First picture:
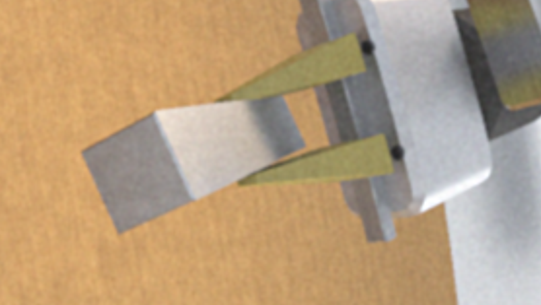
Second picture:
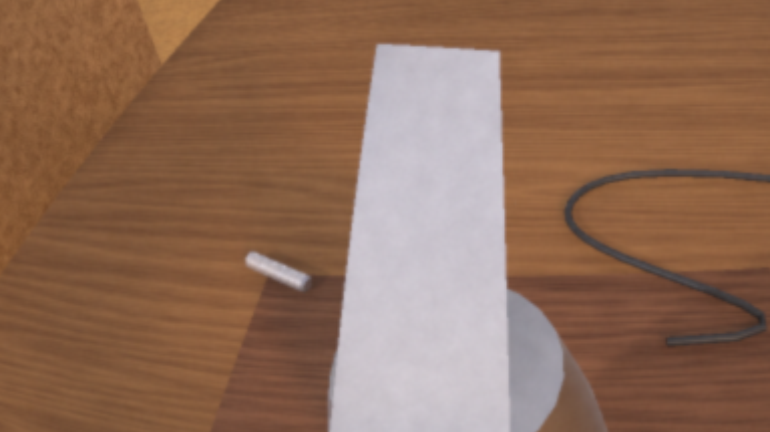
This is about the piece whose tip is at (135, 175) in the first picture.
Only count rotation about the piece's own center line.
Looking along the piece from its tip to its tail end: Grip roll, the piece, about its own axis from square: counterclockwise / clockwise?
Counterclockwise
